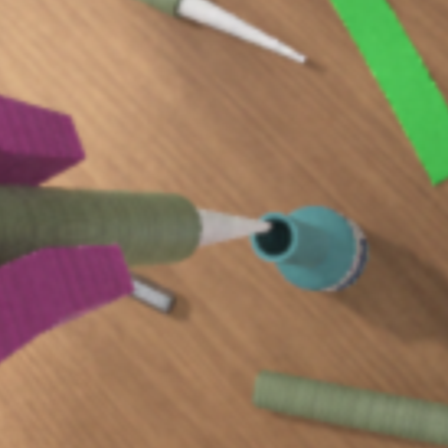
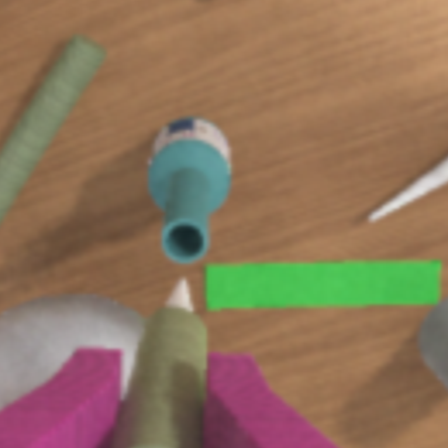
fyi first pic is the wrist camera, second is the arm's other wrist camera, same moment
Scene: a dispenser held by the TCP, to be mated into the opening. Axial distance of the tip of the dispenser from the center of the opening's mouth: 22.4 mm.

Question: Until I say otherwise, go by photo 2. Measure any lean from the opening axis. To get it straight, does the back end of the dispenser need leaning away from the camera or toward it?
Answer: Away from the camera
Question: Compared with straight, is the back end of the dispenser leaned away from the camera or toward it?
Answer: Toward the camera
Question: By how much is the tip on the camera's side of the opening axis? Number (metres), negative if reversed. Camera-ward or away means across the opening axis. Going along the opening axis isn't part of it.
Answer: -0.0033
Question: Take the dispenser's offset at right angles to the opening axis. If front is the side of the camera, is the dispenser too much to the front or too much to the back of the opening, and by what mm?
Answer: Too much to the back, 3.3 mm.
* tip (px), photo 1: [266, 226]
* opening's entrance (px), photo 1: [274, 237]
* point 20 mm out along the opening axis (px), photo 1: [256, 232]
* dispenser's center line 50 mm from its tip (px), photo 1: [175, 228]
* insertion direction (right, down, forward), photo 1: [0.46, 0.09, 0.88]
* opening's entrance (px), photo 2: [184, 241]
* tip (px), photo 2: [182, 282]
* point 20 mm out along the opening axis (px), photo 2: [183, 267]
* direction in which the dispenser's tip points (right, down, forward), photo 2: [0.06, -0.35, 0.94]
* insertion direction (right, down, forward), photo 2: [0.05, -0.50, 0.87]
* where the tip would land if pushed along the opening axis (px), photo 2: [184, 252]
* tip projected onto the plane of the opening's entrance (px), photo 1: [285, 232]
